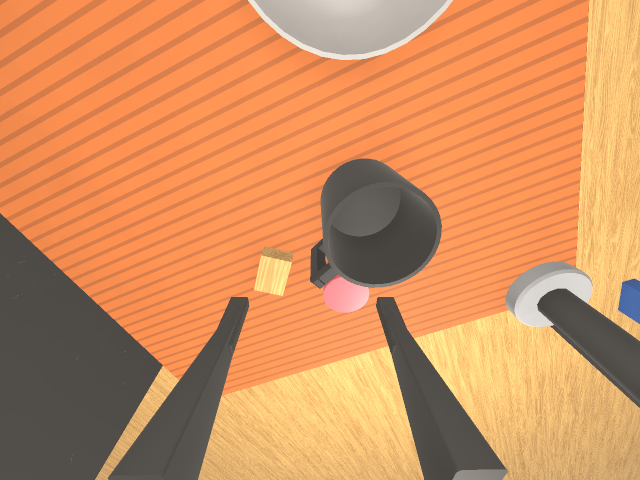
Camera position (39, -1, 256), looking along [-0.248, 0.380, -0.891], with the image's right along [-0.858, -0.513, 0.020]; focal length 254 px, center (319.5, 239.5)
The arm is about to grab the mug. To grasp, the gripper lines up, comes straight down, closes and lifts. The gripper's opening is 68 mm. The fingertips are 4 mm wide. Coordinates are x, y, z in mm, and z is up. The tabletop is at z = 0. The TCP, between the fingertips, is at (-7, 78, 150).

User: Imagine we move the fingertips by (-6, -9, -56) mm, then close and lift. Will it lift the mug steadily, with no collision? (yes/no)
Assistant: no

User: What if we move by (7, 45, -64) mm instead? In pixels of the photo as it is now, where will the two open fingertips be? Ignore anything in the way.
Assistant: (235, 283) and (319, 283)

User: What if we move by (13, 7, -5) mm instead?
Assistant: (224, 295) and (348, 296)

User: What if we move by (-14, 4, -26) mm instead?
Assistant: (275, 287) and (381, 287)

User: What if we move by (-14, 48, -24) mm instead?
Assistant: (247, 333) and (344, 333)
